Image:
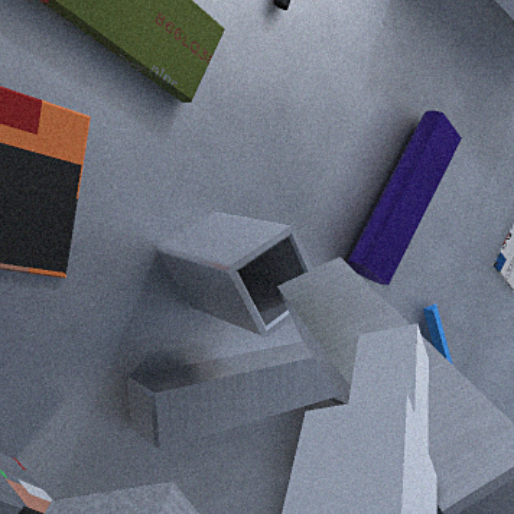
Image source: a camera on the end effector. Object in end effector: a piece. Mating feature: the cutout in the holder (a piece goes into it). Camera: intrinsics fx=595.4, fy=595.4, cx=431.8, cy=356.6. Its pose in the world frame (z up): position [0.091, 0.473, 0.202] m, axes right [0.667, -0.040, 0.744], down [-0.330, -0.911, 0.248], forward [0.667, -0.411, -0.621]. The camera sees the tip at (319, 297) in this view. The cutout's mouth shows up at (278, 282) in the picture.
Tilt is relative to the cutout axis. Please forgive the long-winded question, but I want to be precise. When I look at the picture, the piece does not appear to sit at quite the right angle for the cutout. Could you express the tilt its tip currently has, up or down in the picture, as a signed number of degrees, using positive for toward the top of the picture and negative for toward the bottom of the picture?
+16.4°
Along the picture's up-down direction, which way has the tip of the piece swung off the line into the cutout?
Upward
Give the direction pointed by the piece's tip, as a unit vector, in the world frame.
[0.34, 0.14, -0.93]
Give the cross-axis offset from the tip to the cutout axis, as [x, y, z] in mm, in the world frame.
[-2.0, 2.3, 0.0]
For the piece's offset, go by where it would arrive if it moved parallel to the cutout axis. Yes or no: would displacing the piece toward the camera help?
Yes
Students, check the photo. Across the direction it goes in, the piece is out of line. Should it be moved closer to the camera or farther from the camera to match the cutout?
Closer
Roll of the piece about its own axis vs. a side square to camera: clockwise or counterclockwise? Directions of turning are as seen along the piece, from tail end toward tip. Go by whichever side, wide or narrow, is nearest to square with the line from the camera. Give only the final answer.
Clockwise
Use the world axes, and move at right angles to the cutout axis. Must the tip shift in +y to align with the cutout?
Yes
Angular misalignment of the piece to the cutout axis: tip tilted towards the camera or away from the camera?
Away
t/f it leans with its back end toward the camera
true
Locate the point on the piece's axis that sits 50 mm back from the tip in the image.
(389, 381)
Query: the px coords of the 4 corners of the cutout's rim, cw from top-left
(238, 271), (290, 237), (314, 291), (267, 326)
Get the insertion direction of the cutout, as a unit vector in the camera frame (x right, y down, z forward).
[-0.74, -0.25, 0.62]
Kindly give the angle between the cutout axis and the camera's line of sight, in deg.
35.8 degrees
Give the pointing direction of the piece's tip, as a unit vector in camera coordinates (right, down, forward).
[-0.47, -0.47, 0.75]
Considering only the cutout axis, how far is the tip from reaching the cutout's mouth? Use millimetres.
17 mm
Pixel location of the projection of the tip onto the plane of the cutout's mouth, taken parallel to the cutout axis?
(285, 287)
